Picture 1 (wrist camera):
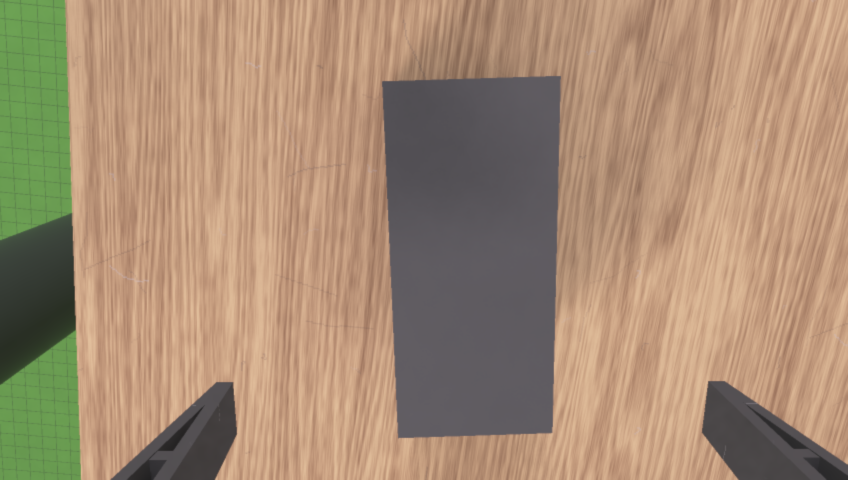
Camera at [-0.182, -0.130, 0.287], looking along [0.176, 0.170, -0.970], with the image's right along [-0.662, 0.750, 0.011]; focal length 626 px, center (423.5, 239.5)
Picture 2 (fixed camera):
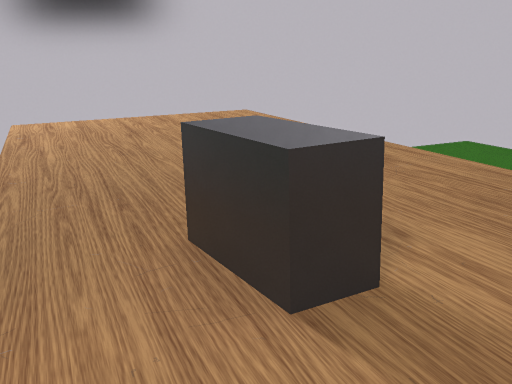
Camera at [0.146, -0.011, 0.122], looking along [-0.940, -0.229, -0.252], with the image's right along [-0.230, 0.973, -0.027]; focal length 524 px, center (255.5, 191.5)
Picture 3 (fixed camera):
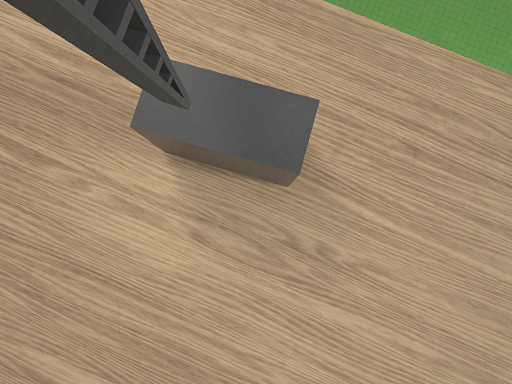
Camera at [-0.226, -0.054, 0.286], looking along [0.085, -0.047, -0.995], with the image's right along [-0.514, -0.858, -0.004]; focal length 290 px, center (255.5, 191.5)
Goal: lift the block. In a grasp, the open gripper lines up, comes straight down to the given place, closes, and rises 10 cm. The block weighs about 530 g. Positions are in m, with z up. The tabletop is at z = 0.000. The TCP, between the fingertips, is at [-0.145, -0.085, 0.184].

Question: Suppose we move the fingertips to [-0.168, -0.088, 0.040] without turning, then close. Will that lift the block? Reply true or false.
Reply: true

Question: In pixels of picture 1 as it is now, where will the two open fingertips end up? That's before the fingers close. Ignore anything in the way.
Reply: [364, 183] and [580, 183]

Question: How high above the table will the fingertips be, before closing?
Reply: 0.040 m

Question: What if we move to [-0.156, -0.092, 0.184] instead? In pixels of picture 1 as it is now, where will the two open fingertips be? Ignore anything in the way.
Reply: [238, 344] and [721, 344]

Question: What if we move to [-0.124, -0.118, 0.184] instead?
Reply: [12, 377] and [492, 376]
